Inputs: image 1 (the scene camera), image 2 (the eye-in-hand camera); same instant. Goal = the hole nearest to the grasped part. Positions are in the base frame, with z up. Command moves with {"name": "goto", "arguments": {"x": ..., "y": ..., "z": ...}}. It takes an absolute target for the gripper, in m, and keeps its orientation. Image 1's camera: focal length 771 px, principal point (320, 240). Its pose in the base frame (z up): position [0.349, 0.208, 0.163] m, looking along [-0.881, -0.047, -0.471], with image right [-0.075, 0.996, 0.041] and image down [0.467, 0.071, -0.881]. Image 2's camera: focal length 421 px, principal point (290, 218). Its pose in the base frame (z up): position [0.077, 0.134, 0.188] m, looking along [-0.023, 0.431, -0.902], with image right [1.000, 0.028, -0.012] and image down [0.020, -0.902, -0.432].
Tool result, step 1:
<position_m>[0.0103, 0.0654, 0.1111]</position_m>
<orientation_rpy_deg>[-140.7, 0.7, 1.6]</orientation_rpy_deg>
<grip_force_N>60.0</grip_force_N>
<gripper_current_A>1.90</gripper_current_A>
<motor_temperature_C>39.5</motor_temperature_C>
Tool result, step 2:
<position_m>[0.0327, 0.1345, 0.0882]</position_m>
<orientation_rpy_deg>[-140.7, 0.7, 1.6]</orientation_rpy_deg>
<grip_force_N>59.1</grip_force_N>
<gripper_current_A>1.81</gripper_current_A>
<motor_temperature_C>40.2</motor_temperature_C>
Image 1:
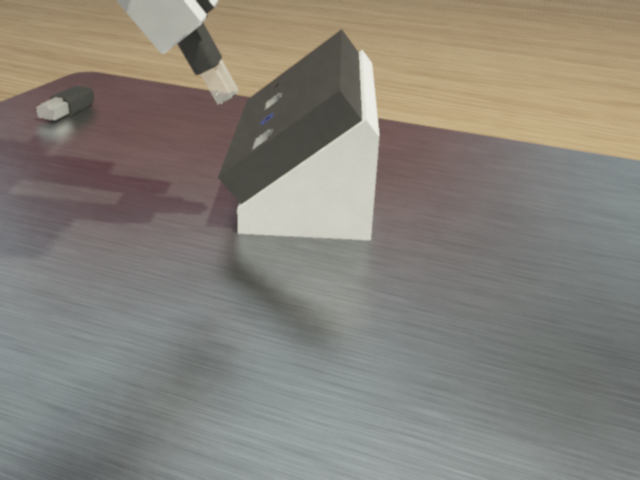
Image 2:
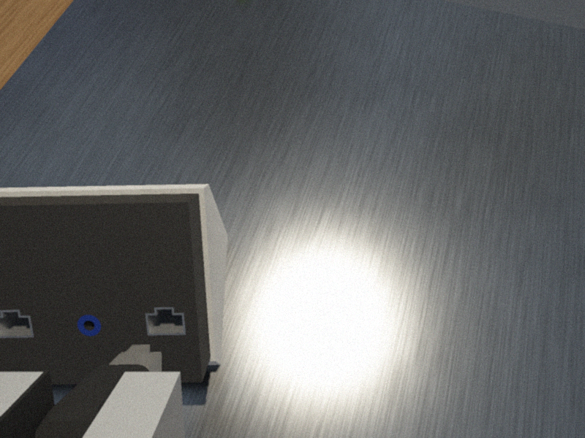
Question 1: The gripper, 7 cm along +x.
{"name": "goto", "arguments": {"x": 0.1027, "y": 0.1345, "z": 0.0882}}
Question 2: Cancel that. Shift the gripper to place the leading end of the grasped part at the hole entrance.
{"name": "goto", "arguments": {"x": 0.0322, "y": 0.1494, "z": 0.0699}}
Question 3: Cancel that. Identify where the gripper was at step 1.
[0.0103, 0.0654, 0.1111]
